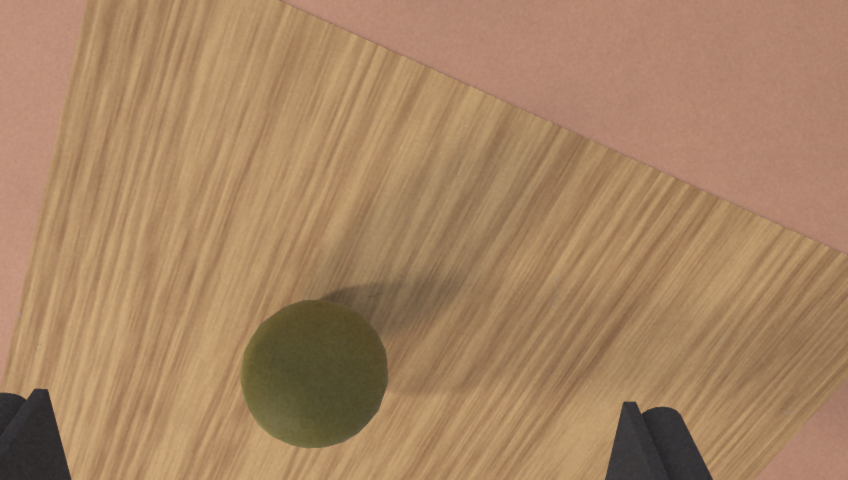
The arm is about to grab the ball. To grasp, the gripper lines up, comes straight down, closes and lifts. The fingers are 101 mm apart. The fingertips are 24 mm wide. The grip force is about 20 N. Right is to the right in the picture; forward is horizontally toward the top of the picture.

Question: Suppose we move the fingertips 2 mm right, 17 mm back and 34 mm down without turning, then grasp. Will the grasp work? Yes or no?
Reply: Yes

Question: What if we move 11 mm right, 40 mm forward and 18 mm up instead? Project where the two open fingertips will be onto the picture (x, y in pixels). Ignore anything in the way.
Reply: (12, 308) and (755, 328)

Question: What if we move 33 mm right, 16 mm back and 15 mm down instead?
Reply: (270, 440) and (736, 448)

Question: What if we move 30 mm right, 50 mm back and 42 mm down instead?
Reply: (286, 463) and (657, 470)

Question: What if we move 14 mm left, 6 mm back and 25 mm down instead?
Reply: (56, 378) and (517, 388)

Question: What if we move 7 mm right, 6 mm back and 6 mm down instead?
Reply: (119, 440) and (635, 449)
